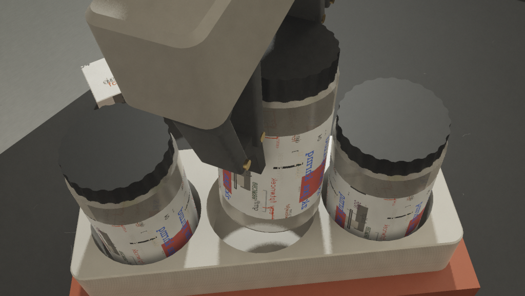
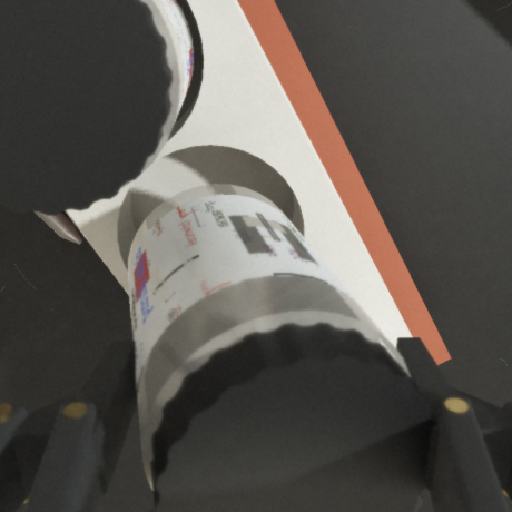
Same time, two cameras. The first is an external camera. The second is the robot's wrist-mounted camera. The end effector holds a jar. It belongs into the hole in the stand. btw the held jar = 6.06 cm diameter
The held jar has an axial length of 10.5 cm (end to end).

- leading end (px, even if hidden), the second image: (215, 264)
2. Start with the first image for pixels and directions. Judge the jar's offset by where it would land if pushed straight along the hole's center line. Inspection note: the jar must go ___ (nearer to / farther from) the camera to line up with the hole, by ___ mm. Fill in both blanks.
Farther from, 1.9 mm
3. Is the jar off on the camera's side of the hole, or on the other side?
the camera's side
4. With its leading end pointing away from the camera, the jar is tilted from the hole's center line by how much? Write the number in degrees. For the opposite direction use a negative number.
-9
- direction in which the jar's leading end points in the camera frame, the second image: [-0.26, -0.39, 0.88]
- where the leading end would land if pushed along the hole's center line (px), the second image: (215, 251)
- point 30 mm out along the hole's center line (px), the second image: (211, 271)
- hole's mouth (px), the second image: (212, 237)
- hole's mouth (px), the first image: (261, 202)
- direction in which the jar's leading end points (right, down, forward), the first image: [-0.03, 0.73, 0.69]
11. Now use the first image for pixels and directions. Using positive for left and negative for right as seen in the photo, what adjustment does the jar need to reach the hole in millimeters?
+5.6 mm
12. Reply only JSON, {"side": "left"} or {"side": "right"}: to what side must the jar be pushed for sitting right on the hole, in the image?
{"side": "left"}
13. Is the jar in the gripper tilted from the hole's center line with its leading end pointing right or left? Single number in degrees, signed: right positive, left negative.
-5
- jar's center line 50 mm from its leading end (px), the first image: (273, 132)
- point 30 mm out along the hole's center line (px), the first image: (258, 175)
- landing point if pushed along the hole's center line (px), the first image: (270, 204)
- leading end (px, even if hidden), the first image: (269, 194)
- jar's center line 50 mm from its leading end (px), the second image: (245, 337)
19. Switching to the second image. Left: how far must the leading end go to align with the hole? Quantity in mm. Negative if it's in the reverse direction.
1.3
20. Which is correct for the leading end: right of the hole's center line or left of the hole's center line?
right
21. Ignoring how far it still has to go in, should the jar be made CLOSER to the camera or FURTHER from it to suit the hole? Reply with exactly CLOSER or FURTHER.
CLOSER
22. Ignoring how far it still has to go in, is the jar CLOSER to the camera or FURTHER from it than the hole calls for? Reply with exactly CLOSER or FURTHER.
FURTHER
